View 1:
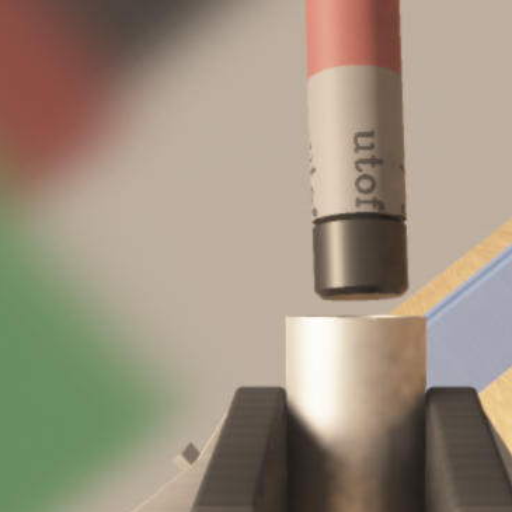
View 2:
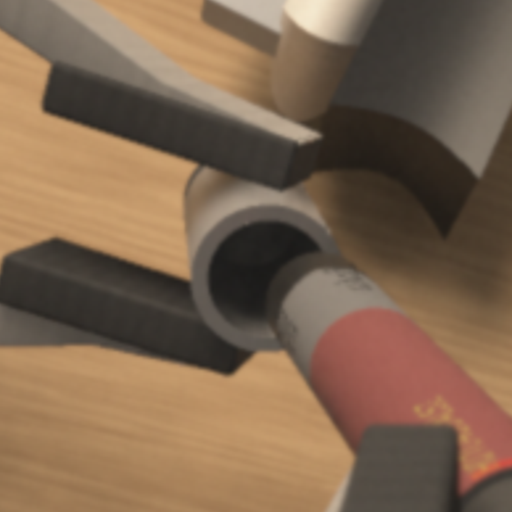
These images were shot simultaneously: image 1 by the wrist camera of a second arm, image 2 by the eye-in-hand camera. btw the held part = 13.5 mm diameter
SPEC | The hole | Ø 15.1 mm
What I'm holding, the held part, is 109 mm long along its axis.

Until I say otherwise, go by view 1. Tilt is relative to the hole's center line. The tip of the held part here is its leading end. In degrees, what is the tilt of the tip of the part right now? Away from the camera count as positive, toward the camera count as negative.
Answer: -4.6°

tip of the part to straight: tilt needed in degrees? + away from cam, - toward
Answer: +4.6°

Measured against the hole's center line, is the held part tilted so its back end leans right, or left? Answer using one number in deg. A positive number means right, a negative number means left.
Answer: -1.9

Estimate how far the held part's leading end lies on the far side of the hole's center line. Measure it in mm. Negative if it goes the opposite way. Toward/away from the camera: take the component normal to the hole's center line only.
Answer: 6.3

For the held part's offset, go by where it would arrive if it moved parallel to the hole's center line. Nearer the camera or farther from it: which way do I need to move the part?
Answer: Nearer the camera.

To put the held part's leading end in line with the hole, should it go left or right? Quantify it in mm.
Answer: Left, 0.8 mm

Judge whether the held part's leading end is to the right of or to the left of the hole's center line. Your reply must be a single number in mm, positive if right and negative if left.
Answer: 0.8

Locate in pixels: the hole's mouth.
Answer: (356, 316)

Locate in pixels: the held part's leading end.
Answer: (361, 297)

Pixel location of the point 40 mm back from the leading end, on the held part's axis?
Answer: (352, 15)

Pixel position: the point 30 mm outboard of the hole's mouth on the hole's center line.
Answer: (356, 87)

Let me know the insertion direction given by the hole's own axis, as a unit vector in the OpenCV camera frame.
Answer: [0.00, 1.00, 0.10]

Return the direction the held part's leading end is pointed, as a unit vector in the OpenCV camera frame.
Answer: [0.03, 1.00, 0.02]

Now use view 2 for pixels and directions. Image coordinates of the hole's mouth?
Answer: (269, 279)

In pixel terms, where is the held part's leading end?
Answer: (318, 303)

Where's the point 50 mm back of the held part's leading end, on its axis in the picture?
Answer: (417, 423)

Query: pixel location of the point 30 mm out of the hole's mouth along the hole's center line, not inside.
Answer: (289, 342)

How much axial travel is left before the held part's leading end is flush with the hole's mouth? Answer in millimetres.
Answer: 2.6 mm

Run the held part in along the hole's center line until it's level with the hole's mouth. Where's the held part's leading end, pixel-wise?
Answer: (316, 298)

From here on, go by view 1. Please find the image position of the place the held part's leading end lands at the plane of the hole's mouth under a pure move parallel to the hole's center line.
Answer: (361, 315)
